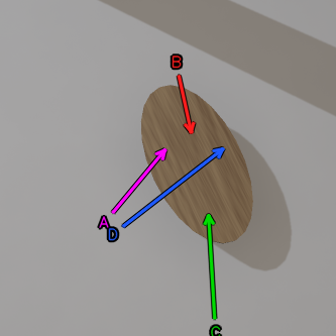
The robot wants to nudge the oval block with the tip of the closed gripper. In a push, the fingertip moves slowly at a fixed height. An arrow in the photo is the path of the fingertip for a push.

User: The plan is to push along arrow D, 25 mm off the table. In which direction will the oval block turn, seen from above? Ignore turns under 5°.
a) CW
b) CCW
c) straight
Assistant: b
